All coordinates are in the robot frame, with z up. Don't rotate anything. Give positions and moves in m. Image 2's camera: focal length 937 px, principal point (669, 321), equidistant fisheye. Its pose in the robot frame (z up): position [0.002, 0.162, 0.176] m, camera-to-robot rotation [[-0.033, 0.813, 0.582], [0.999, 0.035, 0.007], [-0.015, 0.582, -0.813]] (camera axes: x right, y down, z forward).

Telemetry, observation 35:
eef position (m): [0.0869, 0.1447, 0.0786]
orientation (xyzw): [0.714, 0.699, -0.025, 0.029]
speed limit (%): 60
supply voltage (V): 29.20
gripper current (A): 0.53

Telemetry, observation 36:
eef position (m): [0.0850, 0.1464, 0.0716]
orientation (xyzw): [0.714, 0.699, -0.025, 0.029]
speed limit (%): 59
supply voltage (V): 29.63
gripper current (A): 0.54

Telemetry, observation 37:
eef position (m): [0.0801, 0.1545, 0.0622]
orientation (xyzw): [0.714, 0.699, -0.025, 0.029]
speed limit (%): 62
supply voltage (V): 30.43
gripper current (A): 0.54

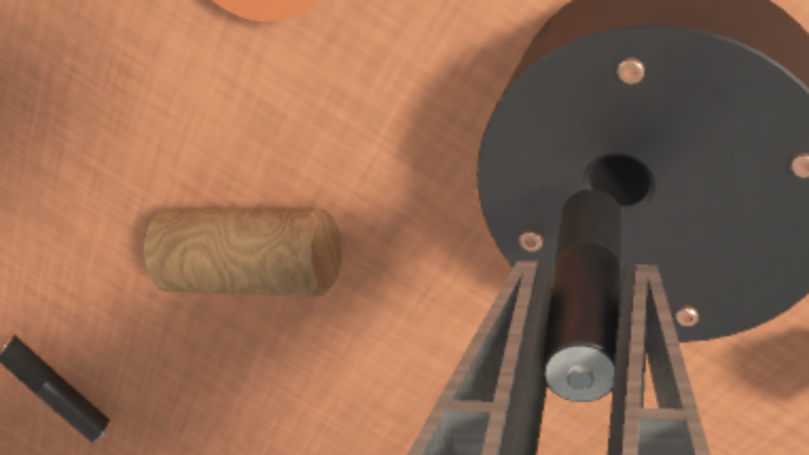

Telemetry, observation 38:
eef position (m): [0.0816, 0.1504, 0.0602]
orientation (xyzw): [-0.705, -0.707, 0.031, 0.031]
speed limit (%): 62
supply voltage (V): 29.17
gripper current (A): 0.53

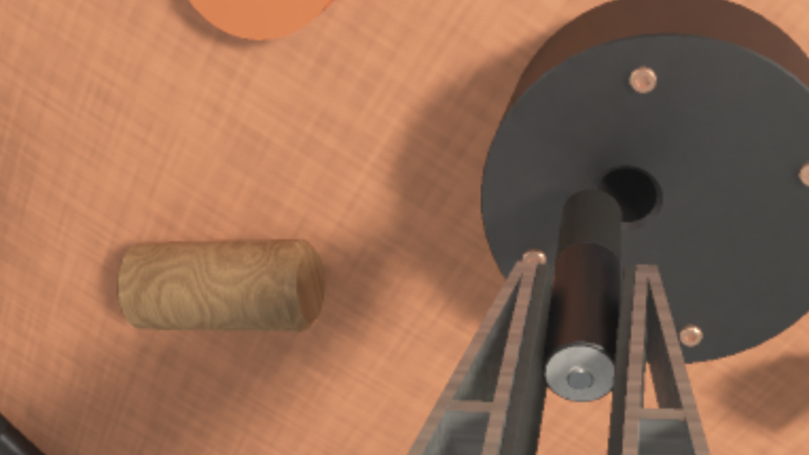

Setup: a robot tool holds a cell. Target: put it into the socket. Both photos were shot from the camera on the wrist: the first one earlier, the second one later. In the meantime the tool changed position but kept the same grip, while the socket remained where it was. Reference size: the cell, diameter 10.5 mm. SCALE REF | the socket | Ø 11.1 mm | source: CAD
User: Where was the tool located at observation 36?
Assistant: [0.0850, 0.1464, 0.0716]
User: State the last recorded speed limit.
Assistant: 62%
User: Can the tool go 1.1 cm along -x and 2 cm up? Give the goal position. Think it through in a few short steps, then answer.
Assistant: Now at [0.0816, 0.1504, 0.0602]
Move by [-0.0110, 0.0000, 0.0200]
x: 0.0816 - 0.0110 = 0.0706
y: 0.1504 + 0.0000 = 0.1504
z: 0.0602 + 0.0200 = 0.0802
Answer: [0.0706, 0.1504, 0.0802]
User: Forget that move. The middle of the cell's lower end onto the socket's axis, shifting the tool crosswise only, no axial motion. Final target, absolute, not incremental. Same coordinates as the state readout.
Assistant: [0.0817, 0.1560, 0.0602]
